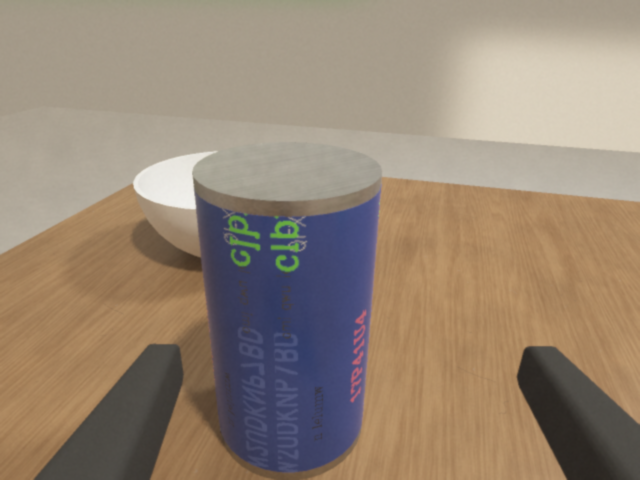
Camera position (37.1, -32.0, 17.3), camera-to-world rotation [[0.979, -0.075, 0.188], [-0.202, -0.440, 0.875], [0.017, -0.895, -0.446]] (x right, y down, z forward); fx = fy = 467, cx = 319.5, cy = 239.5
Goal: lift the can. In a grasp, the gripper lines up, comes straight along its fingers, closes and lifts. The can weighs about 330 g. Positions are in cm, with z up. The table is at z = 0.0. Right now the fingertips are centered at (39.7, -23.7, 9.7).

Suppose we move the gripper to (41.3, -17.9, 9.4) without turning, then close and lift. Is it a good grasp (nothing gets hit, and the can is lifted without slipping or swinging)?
No

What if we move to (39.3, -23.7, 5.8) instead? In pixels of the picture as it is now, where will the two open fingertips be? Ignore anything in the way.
(183, 472) and (478, 472)

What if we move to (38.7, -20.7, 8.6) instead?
(155, 327) and (425, 329)

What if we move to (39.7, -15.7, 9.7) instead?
(193, 223) and (402, 225)

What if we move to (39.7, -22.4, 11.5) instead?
(176, 270) and (506, 273)

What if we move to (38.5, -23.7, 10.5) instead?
(125, 338) and (482, 341)

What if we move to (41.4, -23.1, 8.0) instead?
(254, 386) and (549, 387)

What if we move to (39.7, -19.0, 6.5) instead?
(199, 341) and (426, 343)

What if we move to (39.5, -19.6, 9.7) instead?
(184, 275) and (442, 277)
